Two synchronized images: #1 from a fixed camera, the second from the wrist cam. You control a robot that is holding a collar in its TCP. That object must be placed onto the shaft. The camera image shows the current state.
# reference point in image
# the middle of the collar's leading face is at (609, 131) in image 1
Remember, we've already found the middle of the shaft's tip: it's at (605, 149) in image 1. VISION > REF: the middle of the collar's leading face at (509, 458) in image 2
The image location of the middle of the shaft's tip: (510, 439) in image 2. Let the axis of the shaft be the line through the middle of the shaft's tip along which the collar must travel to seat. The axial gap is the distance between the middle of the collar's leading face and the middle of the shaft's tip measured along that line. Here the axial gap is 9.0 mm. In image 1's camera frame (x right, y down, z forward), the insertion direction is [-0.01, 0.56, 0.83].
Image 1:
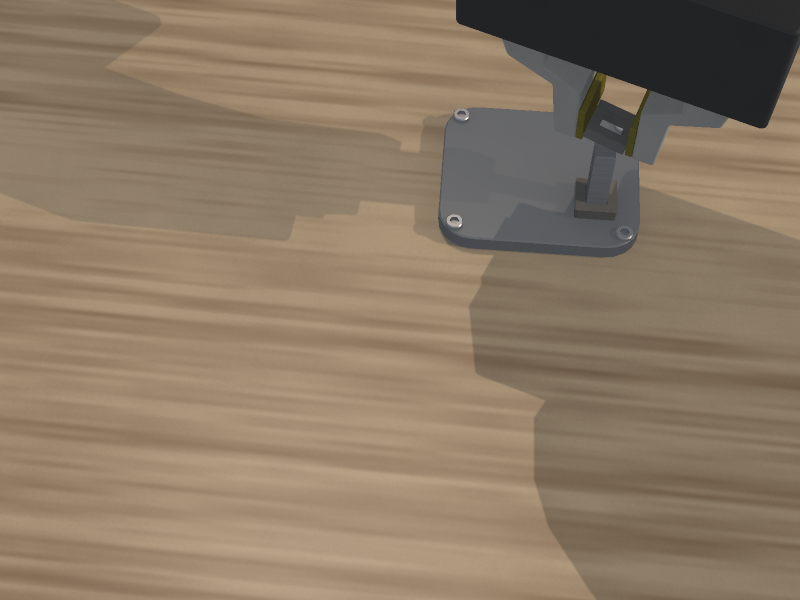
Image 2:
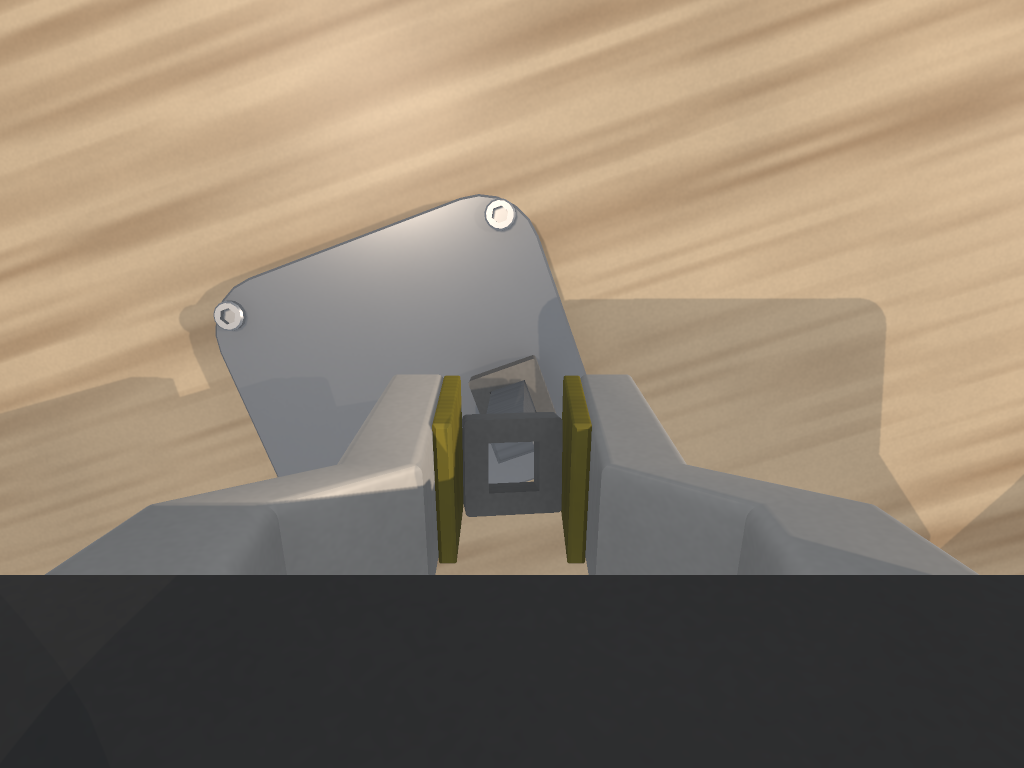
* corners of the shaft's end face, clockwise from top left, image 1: (597, 142), (614, 143), (614, 156), (597, 155)
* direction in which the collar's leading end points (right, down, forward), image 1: [-0.19, 0.54, 0.82]
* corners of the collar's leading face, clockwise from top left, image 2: (461, 414), (556, 411), (555, 501), (463, 506)
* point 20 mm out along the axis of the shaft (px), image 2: (507, 485)
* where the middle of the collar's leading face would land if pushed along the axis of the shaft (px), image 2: (511, 440)
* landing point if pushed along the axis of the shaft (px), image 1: (605, 150)
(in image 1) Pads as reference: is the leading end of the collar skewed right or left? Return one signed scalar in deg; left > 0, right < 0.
8
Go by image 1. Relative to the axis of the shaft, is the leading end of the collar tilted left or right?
left
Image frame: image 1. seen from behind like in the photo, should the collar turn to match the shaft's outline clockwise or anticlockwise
anticlockwise
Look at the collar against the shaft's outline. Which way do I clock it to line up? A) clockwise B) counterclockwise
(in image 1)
B
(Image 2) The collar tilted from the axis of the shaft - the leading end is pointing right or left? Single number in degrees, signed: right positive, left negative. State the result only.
-9
